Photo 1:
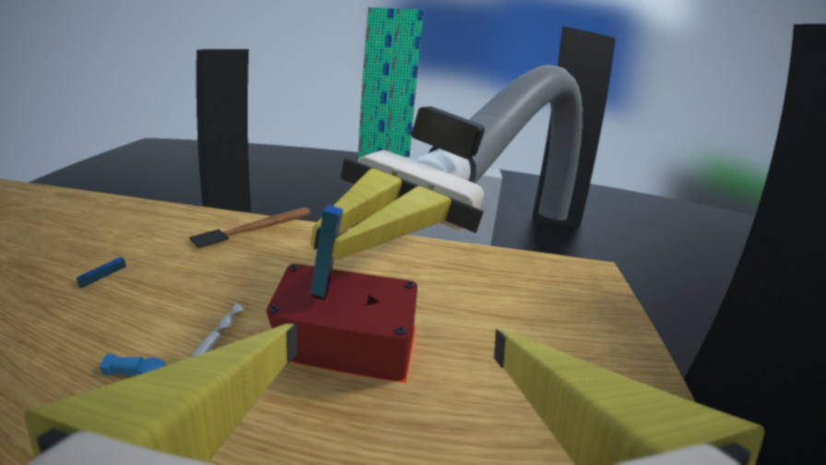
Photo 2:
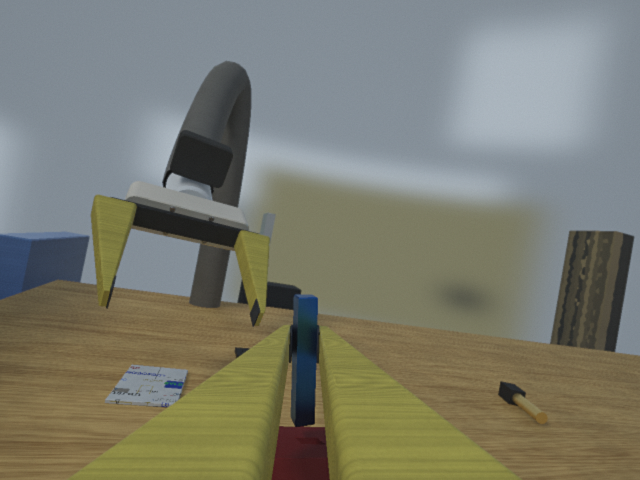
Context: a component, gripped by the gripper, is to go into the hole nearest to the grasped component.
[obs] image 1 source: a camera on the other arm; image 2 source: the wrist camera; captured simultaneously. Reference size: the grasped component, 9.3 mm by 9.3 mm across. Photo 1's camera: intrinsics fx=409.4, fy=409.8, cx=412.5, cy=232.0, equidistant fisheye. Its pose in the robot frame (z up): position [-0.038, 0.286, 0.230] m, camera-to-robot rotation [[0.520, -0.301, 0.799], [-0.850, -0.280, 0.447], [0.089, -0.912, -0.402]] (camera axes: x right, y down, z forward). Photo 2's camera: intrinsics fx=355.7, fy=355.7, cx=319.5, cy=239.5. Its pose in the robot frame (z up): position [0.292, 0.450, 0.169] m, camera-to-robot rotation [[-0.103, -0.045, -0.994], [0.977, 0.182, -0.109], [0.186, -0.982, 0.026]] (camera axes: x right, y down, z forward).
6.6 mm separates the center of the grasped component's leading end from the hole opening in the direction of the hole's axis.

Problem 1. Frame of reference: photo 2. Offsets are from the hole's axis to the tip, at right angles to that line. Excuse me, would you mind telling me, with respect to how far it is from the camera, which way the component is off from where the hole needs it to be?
Too far from the camera
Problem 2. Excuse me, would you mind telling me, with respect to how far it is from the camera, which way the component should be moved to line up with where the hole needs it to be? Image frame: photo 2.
Nearer the camera
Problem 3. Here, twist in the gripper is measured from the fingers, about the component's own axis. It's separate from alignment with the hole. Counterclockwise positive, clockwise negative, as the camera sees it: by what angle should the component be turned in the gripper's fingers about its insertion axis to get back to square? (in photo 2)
-15.4°
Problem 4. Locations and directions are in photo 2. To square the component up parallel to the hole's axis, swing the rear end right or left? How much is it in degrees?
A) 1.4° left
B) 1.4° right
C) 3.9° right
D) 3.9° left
C
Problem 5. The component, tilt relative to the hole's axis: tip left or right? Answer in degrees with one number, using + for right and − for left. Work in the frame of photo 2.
3.9
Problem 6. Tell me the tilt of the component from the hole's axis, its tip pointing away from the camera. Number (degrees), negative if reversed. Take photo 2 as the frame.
16.1
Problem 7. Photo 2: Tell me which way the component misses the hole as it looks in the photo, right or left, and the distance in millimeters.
Left, 4.3 millimeters
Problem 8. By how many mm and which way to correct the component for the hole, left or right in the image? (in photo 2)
4.3 mm right
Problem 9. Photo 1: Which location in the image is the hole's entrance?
[319, 292]
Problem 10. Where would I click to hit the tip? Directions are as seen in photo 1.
[319, 292]
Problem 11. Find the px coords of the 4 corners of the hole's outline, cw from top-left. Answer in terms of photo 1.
[314, 285], [329, 288], [325, 299], [309, 297]
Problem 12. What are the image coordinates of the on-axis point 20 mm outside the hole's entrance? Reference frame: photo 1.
[316, 270]
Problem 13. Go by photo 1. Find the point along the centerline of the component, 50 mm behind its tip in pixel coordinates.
[330, 223]
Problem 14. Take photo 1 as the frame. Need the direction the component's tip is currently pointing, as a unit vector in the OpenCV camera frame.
[-0.24, 0.87, 0.43]
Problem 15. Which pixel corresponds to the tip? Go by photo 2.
[302, 421]
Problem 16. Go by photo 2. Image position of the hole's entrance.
[309, 440]
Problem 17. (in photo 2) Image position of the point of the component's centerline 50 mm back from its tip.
[305, 315]
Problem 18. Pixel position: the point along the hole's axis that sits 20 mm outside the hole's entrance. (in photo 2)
[314, 393]
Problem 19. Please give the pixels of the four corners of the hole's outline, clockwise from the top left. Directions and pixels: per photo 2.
[295, 437], [316, 437], [325, 444], [302, 444]
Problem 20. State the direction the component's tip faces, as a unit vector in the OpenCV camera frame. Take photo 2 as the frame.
[-0.03, 1.00, 0.00]
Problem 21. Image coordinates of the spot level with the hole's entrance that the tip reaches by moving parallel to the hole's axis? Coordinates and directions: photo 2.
[300, 437]
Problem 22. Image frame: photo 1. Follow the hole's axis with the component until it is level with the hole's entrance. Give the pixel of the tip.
[320, 299]
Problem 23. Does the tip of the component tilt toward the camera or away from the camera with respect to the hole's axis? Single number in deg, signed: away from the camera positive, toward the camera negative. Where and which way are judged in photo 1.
-9.1
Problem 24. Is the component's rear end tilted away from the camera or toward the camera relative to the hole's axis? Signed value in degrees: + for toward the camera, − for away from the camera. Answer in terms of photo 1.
-9.1
